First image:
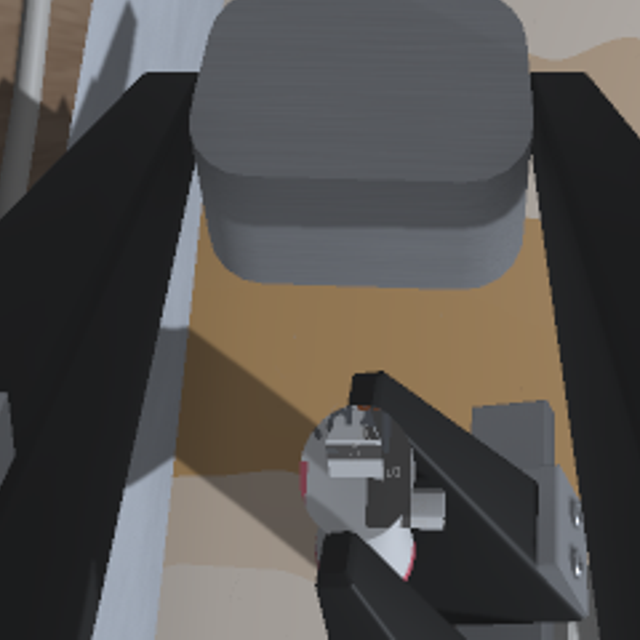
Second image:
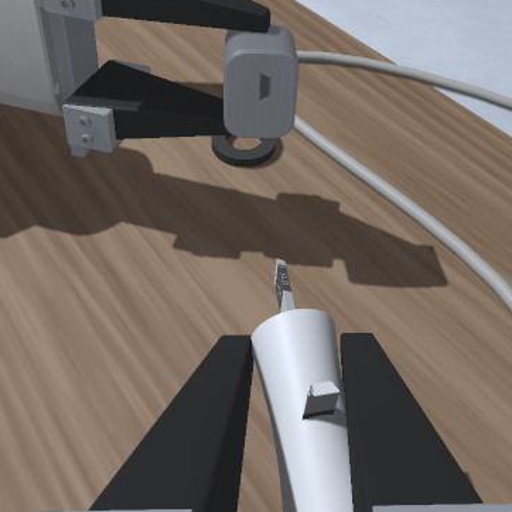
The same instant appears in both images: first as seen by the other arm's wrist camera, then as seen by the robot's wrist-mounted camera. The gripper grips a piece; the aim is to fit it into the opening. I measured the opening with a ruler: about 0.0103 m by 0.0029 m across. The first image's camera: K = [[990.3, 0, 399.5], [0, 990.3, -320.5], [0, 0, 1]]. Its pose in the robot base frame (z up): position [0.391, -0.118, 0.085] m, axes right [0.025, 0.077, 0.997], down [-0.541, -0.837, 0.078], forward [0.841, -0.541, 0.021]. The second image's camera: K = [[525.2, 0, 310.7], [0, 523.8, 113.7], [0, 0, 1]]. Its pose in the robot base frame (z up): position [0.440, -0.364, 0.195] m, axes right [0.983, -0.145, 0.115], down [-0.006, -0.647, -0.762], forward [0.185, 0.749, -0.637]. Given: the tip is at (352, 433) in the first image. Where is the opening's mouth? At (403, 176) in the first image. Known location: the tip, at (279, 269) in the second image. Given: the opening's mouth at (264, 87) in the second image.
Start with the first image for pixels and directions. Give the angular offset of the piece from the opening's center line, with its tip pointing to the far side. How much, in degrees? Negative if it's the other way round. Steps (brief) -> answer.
Tip at (352, 433)
50 mm back along its center line: (363, 531)
If it were straight, that would be at (362, 568)
The difference has a component of 36.0 px to the far side
At about 7.04 px/mm, that's 36.0 / 7.04 = 5.1 mm
Its back end leans asin(5.1 / 50) = 6° that way, so its tip points to the near side
Final answer: -6
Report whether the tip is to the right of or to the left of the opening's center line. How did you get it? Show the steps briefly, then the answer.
Tip at (352, 433), opening at (403, 176)
Gap along the axis ≈ 65.5 mm
Pushed straight in, it lands at (333, 167)
Its miss has a component of 70.0 px left
Scale that way ≈ 8.54 px/mm
Offset = 70.0 / 8.54 = 8.2 mm
Final answer: Left
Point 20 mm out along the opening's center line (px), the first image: (405, 272)
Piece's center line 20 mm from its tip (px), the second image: (295, 349)
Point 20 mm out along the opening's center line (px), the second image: (267, 124)
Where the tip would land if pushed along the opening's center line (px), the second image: (266, 109)
